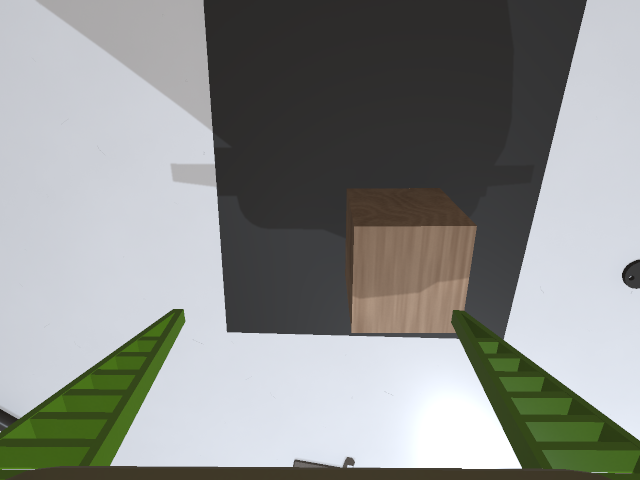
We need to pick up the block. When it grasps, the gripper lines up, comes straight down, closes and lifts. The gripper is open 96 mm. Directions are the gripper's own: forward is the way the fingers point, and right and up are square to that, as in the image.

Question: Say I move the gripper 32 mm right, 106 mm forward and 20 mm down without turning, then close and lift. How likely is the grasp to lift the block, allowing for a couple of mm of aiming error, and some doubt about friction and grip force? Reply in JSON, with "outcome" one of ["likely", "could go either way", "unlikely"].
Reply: {"outcome": "could go either way"}
